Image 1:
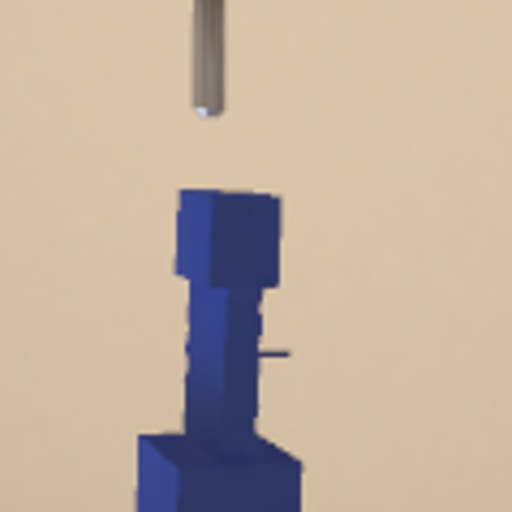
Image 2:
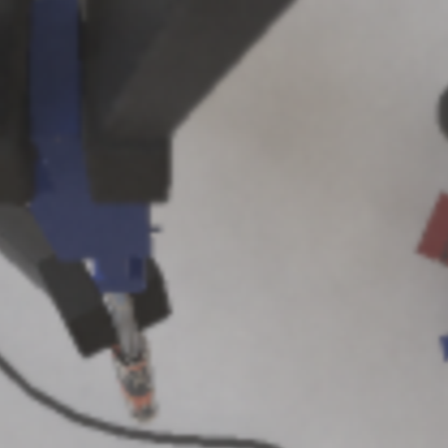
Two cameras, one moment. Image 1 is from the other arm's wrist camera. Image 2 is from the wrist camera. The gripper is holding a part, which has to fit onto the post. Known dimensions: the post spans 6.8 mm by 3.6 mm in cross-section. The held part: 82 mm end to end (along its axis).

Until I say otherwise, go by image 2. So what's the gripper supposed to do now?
Swing the part's back end 2° to the right, pivoting on its leading end. Twist it 25° anticlockwise, as seen from its back end. Shift the part 1.7 mm to the left and 3.3 mm toward the viewer. Then push it straight on.
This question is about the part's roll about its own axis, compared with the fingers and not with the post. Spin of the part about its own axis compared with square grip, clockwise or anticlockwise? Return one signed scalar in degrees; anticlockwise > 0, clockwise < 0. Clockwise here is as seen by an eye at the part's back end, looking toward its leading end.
3
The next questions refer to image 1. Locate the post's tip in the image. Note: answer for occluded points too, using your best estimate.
(208, 117)
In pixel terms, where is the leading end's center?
(229, 192)
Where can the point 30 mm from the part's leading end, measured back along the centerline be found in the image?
(217, 455)
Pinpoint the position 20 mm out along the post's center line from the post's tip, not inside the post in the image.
(207, 293)
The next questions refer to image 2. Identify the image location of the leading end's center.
(121, 262)
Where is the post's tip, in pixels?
(117, 293)
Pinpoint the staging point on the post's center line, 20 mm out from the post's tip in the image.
(111, 262)
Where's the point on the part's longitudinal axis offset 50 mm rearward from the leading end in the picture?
(88, 165)
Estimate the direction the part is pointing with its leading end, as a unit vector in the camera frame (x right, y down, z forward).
[0.06, 0.36, 0.93]
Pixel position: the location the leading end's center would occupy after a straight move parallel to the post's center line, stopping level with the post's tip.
(123, 274)
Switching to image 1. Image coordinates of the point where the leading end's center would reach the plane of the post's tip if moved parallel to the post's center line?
(229, 116)
